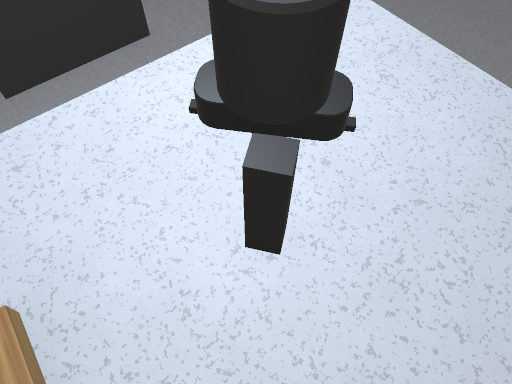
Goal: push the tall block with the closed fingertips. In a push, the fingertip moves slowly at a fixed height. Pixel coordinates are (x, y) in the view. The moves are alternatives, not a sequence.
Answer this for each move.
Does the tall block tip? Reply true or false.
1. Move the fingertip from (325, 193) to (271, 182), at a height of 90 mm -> true
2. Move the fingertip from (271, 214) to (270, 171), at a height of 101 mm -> true
